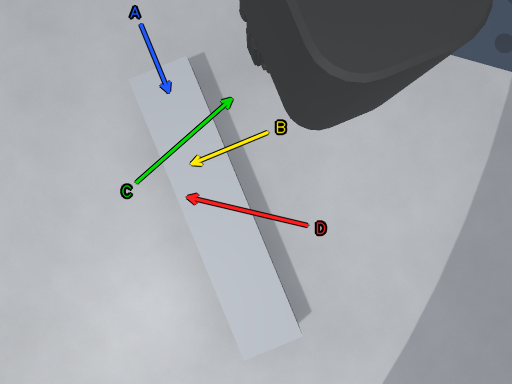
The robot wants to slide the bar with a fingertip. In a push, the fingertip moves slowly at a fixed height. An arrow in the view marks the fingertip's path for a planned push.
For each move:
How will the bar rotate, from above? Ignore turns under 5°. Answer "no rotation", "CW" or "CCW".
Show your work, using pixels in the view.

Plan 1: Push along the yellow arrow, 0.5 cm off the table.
Center of mass: (217, 206)
Path: (267, 132) to (192, 163)
Looking along the push, its line passes 3.1 cm right of the center of mass.
Pushing on the right turns it counterclockwise.
Answer: CCW
